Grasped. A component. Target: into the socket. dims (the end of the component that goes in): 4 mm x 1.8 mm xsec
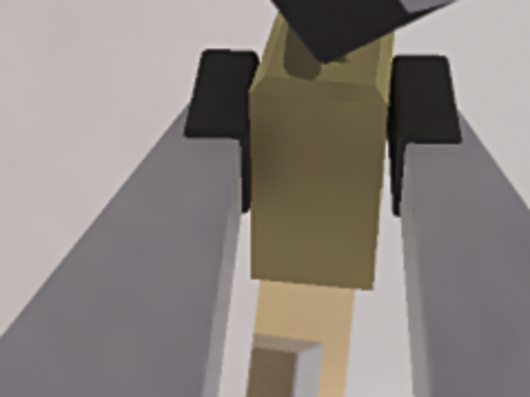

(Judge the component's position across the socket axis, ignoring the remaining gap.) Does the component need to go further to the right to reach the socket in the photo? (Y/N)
Y

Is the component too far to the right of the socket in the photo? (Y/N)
N

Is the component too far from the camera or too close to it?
Too close to the camera, by 23.4 mm.

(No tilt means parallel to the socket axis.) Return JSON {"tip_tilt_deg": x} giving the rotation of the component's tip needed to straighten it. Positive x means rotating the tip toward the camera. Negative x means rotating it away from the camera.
{"tip_tilt_deg": 7.2}
